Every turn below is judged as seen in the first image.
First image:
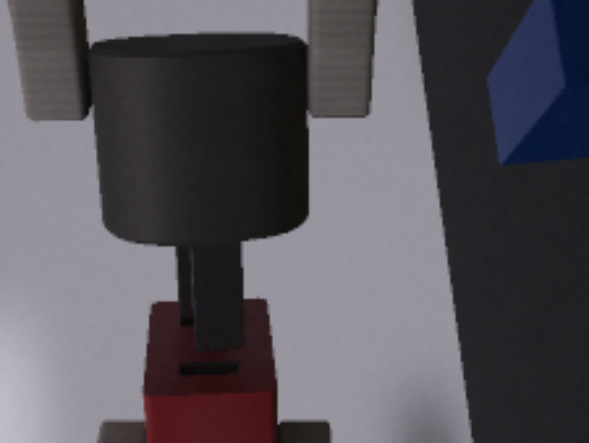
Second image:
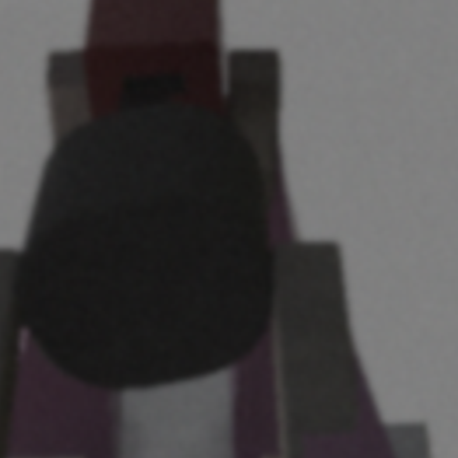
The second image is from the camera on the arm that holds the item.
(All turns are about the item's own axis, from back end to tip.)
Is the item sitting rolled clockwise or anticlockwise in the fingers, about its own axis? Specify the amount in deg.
Anticlockwise, 13°

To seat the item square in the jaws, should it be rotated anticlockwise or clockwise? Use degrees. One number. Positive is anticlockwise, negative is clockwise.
-13
